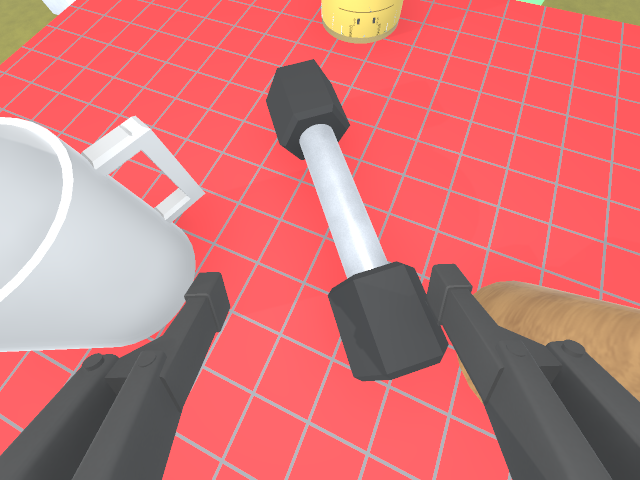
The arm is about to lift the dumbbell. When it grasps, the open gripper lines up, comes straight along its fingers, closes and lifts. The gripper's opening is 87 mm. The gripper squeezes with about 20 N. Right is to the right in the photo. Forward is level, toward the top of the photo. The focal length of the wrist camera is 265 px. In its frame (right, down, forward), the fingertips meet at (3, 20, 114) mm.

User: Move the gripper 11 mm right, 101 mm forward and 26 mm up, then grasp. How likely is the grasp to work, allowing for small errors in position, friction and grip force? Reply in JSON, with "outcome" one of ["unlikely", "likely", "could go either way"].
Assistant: {"outcome": "unlikely"}

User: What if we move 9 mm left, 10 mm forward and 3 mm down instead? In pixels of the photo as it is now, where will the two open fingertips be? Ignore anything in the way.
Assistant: (211, 270) and (402, 263)

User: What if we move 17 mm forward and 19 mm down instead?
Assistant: (243, 263) and (410, 258)

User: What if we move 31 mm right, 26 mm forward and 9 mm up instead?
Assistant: (296, 226) and (499, 219)
